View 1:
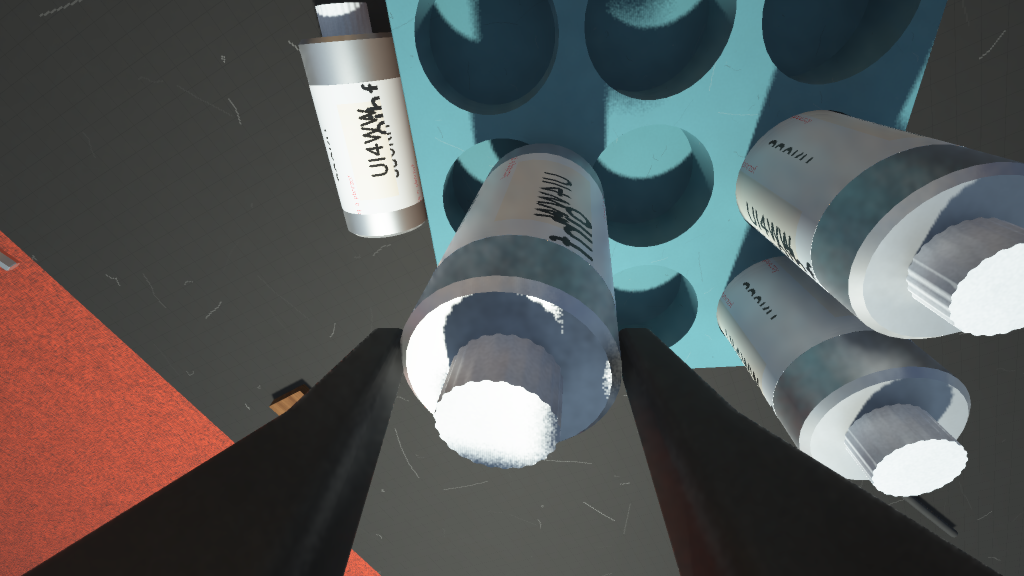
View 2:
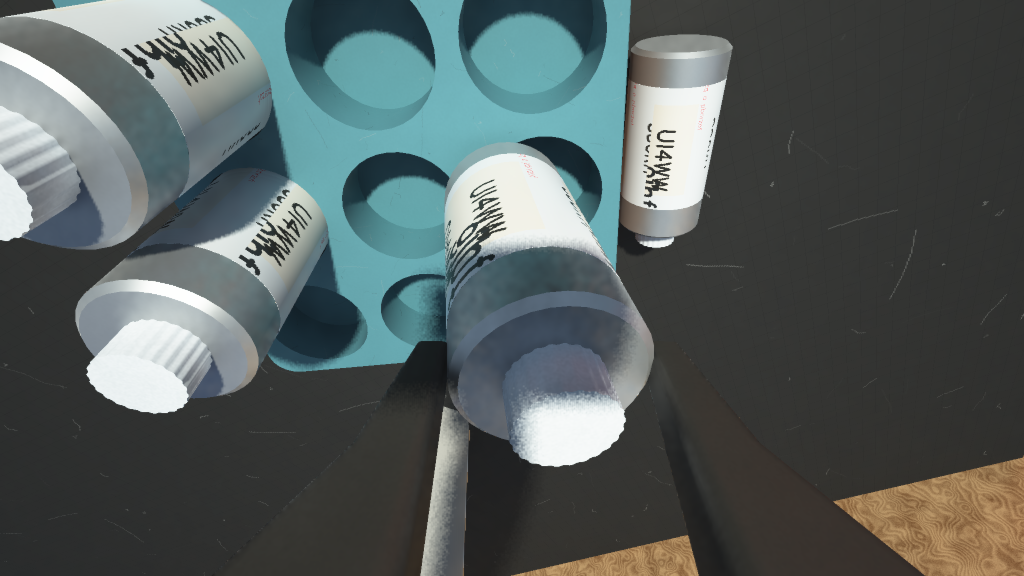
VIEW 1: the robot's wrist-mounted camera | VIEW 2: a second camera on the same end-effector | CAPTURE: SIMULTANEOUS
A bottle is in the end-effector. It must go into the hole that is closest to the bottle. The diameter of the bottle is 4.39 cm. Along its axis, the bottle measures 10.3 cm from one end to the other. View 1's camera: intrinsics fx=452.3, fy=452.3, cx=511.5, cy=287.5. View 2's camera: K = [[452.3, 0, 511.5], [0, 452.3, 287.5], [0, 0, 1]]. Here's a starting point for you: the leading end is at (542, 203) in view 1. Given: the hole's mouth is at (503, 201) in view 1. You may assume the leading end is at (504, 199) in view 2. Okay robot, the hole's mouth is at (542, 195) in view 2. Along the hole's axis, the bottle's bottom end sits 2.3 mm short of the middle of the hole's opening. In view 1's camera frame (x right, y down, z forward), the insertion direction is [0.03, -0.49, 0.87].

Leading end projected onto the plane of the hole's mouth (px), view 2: (504, 197)
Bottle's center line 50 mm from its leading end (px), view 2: (524, 273)
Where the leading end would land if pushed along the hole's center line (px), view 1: (542, 201)
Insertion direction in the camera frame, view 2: [-0.03, -0.61, 0.79]
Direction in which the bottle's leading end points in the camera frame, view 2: [-0.13, -0.57, 0.81]
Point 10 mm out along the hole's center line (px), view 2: (544, 208)
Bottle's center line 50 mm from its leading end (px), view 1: (528, 272)
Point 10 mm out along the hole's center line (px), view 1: (502, 210)
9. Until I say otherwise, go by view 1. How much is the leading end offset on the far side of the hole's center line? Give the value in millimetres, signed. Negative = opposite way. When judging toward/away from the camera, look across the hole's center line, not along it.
-1
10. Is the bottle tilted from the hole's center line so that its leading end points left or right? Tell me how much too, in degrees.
Right, 5.6°
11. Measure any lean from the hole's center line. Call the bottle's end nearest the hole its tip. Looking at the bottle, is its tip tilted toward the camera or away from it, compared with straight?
toward
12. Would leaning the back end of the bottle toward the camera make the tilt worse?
No
